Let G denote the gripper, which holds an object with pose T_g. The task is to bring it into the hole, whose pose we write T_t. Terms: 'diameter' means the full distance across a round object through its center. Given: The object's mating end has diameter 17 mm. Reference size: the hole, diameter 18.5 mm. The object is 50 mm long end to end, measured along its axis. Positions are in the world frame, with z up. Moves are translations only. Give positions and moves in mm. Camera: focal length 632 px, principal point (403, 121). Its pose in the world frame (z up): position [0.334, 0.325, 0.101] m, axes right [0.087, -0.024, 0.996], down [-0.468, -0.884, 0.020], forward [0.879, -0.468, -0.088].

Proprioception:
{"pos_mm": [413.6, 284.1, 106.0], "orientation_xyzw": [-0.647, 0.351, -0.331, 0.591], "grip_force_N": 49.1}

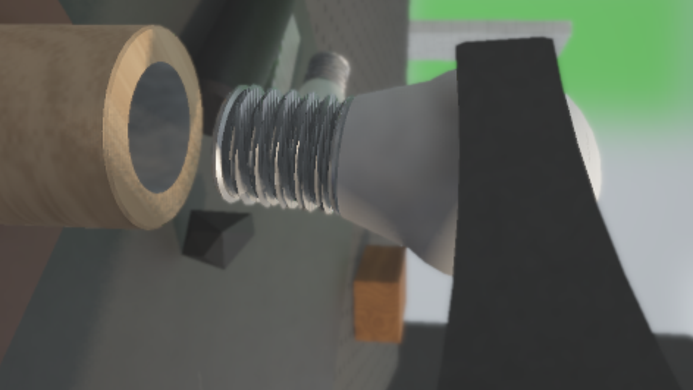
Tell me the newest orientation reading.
[-0.647, 0.351, -0.331, 0.591]
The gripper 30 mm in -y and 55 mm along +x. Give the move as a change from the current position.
[55.0, -30.0, 0.0]
